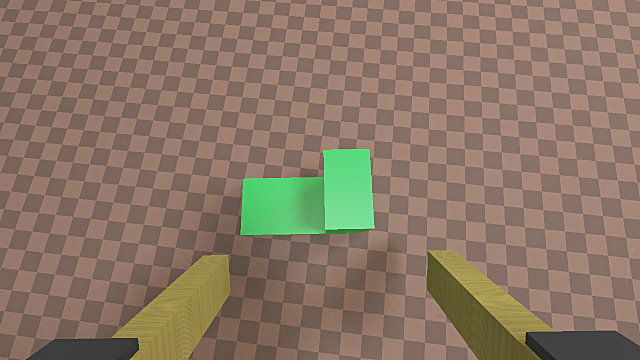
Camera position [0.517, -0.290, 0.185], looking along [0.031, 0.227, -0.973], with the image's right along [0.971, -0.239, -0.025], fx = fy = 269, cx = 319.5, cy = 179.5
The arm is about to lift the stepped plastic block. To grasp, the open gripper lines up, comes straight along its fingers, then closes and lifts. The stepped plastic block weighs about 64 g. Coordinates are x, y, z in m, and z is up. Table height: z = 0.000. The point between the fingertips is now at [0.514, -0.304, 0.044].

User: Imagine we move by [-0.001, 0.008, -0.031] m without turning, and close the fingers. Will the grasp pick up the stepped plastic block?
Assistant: No.
